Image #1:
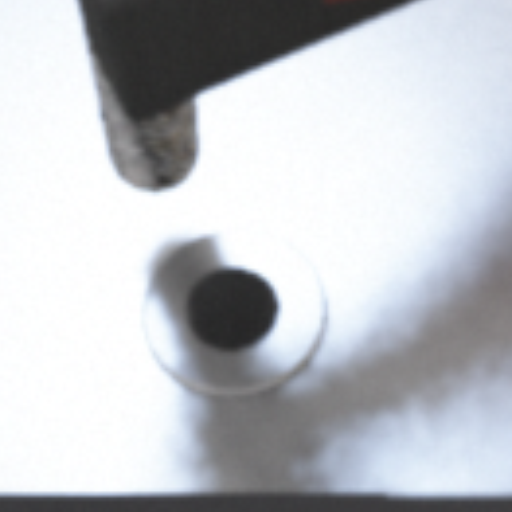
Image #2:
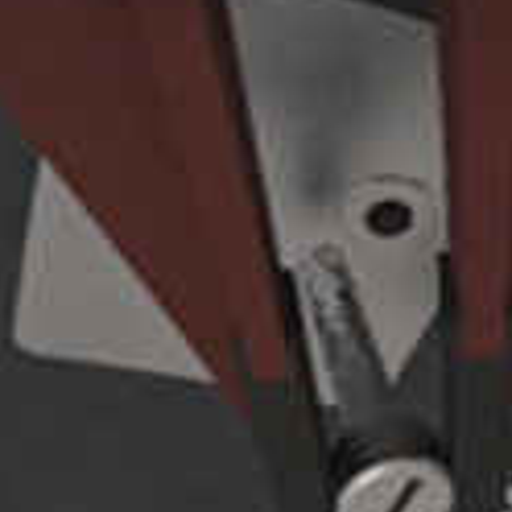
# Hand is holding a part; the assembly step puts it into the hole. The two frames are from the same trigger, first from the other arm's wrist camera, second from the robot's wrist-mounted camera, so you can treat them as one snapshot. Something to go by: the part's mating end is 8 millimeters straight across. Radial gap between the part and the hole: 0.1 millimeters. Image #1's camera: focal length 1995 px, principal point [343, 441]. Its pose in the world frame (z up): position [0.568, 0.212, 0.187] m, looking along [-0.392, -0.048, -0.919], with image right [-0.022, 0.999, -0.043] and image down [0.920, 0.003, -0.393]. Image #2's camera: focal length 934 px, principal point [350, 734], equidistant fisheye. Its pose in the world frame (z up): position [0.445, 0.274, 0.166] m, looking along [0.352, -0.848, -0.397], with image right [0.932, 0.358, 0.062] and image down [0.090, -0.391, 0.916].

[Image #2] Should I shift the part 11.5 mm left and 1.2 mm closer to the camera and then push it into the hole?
No. That move goes the wrong way. Swing the part's rear end 8° left, pivoting on its leading end. Shift the part 11.5 mm right and 1.2 mm closer to the camera. Then slide it straight in.
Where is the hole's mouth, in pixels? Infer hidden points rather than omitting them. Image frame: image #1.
[233, 308]
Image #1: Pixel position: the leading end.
[154, 152]
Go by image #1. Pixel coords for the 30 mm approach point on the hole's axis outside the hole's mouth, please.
[193, 117]
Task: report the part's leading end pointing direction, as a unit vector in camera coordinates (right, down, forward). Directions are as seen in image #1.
[-0.03, 0.27, 0.96]
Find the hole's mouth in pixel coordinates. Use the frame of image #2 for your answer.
[388, 218]
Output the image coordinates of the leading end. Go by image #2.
[321, 263]
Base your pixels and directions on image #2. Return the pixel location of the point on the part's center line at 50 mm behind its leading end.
[396, 495]
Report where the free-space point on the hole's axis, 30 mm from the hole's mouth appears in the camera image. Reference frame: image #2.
[407, 336]
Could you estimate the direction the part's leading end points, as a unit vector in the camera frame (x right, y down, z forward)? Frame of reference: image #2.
[-0.20, -0.89, 0.42]
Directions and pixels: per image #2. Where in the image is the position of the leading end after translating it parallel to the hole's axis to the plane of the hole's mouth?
[319, 231]
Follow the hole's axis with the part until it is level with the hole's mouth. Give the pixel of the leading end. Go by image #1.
[167, 207]
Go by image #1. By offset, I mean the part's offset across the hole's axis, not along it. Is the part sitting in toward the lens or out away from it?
out
